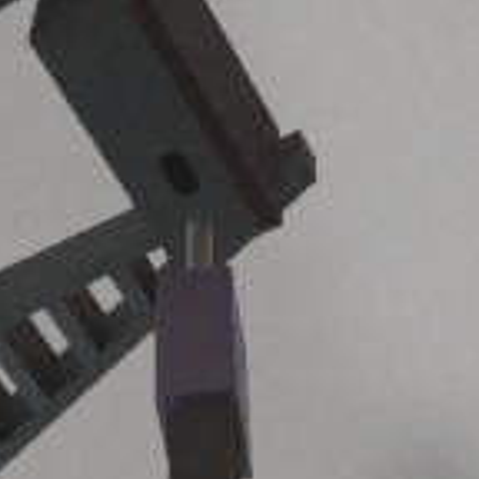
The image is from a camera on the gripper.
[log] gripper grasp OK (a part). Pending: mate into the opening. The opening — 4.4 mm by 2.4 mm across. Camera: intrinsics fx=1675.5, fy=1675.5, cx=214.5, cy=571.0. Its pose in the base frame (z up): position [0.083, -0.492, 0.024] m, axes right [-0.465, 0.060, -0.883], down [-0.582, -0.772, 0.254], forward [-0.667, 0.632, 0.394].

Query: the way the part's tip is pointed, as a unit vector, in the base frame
[-0.09, 0.99, 0.13]

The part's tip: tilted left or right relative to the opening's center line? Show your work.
Tip at (201, 236)
30 mm back along its center line: (204, 463)
If it were straight, that would be at (192, 446)
The difference has a component of 13.3 px right
At about 14.4 px/mm, that's 13.3 / 14.4 = 0.9 mm
Its rear end leans asin(0.9 / 30) = 2° that way, so its tip points left
Final answer: left

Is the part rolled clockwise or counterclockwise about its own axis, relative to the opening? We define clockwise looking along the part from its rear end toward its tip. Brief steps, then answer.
Across its tip, its midline runs from (190, 238) to (212, 234)
Matched to the opening, that would run from (191, 241) to (211, 231)
So it's rolled about 20° clockwise
Final answer: clockwise

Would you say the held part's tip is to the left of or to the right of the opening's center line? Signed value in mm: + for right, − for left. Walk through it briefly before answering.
Tip at (201, 236), opening at (179, 173)
Gap along the axis ≈ 5.9 mm
Pushed straight in, it lands at (202, 203)
Its miss has a component of 24.5 px right
Scale that way ≈ 11.75 px/mm
Offset = 24.5 / 11.75 = 2.1 mm
Final answer: 2.1

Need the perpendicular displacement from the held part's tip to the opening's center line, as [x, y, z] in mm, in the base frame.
[3.3, 0.4, 0.5]

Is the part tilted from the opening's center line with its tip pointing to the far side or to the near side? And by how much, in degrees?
near side, 3 deg

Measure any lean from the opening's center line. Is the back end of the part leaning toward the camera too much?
No

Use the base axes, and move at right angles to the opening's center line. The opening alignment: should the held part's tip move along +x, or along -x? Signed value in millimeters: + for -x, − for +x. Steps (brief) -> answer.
Move right ≈ -2.1 mm, along [-0.51, 0.03, -0.86]
Move to the far side ≈ -2.6 mm, along [-0.84, -0.19, 0.50]
x: -2.1 × -0.51 + -2.6 × -0.84 = 3.3 mm
Final answer: -3.3

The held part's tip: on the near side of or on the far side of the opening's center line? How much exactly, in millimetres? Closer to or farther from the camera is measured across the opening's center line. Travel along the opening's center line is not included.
far side, 2.6 mm

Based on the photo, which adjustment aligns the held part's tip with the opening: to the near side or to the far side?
near side

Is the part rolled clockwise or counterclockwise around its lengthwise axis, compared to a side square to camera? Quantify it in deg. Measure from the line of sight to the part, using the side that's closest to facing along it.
counterclockwise, 8 deg

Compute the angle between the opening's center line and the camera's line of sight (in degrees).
26 deg

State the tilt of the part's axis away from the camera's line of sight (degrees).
31 deg

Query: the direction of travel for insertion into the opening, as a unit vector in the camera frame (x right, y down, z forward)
[0.01, -0.64, 0.77]

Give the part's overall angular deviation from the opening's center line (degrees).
3 deg
